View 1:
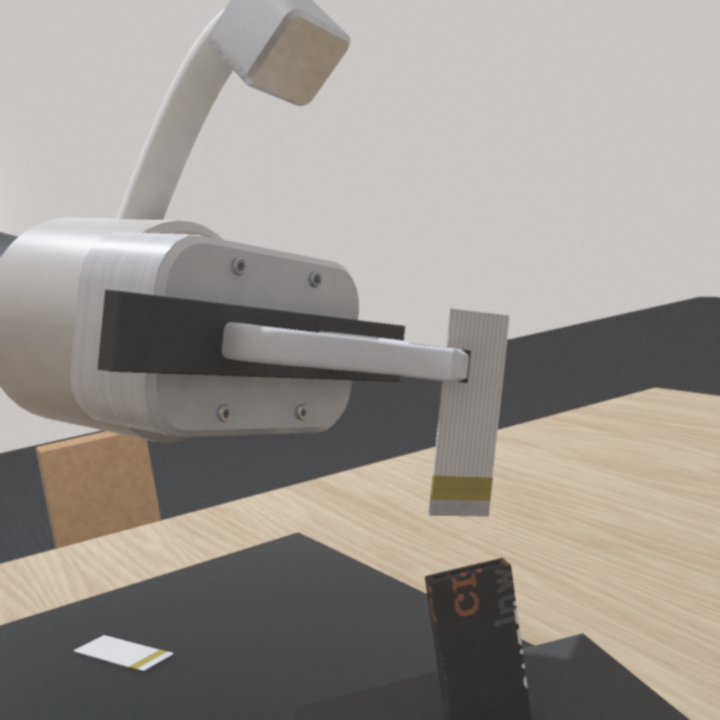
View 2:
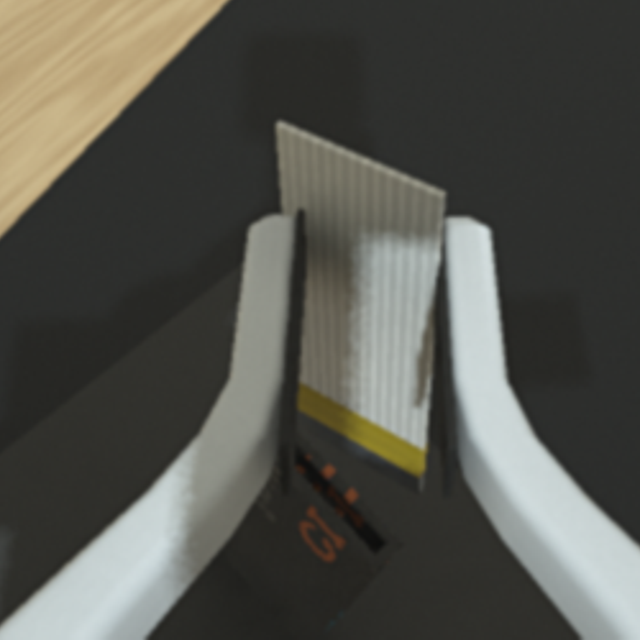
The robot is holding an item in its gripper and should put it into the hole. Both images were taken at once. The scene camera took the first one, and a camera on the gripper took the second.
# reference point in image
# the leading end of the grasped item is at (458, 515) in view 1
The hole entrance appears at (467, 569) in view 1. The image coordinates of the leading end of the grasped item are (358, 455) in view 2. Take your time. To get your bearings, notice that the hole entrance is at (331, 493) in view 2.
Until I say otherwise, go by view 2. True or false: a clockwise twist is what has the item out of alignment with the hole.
False

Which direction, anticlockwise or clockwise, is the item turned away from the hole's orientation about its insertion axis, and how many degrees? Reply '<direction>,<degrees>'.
anticlockwise,11

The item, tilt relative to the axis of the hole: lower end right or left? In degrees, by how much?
13° right

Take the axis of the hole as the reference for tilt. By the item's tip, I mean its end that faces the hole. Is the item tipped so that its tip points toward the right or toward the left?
Its tip points toward the right.

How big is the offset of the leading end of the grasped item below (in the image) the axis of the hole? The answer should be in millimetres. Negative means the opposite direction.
0.2

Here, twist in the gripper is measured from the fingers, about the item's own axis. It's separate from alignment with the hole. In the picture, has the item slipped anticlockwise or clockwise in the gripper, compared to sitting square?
clockwise

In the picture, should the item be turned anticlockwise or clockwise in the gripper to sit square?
anticlockwise

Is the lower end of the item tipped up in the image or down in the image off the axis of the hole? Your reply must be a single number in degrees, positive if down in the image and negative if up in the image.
8

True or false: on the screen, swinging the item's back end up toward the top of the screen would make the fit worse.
True
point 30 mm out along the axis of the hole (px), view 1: (451, 454)
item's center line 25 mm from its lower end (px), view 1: (469, 416)
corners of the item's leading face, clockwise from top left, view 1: (428, 514), (486, 515), (488, 516), (430, 515)
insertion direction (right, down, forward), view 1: [0.15, 0.98, 0.14]
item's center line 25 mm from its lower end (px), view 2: (358, 333)
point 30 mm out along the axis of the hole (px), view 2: (389, 400)
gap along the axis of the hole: 14.2 mm
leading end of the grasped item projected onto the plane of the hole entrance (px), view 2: (332, 495)
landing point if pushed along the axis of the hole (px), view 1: (466, 569)
